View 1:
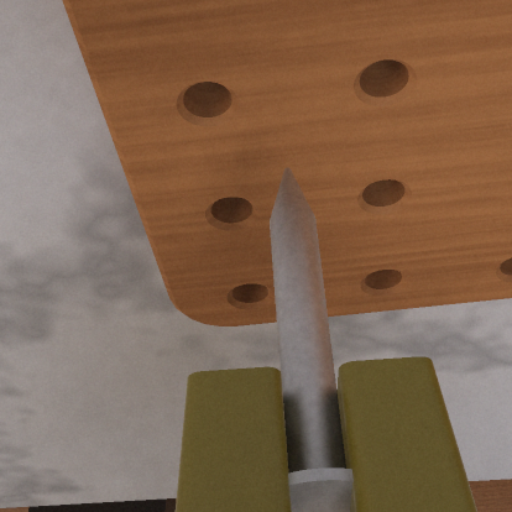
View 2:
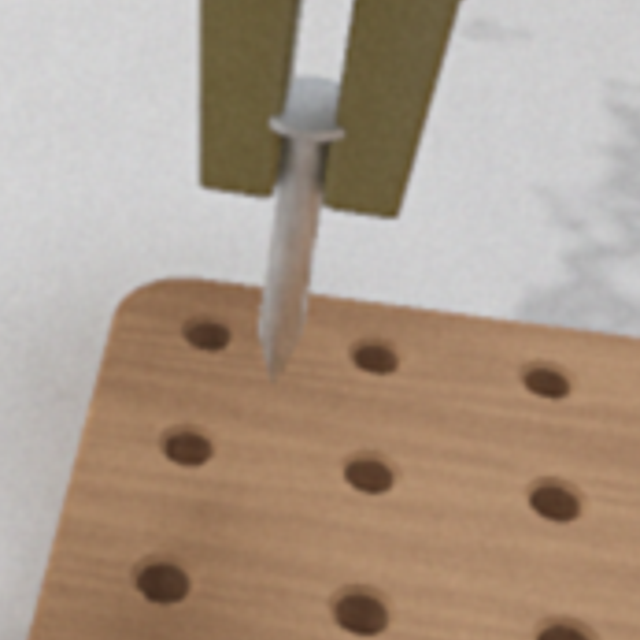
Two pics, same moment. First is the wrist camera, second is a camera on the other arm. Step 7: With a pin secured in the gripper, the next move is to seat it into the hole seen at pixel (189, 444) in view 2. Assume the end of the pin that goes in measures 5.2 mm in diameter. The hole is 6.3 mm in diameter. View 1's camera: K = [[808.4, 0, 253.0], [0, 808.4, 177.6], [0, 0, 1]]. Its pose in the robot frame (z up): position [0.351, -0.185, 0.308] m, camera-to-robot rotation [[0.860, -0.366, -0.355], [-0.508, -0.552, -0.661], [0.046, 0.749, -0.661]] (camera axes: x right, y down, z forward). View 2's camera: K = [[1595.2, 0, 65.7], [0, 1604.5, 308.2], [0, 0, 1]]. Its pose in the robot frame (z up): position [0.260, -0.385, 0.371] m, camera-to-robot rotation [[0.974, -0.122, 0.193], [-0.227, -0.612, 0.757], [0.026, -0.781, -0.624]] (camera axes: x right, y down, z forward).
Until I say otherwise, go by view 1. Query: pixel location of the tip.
(287,169)

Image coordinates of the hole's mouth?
(207,104)

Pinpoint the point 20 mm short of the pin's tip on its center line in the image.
(301,315)

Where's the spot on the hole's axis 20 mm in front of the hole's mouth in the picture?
(209,227)

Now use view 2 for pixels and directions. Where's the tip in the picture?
(273,382)

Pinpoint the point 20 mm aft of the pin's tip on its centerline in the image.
(292,248)

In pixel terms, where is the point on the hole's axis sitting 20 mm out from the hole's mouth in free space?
(201,321)

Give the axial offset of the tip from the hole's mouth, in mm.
12.5 mm

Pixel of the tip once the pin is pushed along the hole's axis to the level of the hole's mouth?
(262,457)

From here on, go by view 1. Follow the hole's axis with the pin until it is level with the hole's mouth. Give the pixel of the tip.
(280,97)
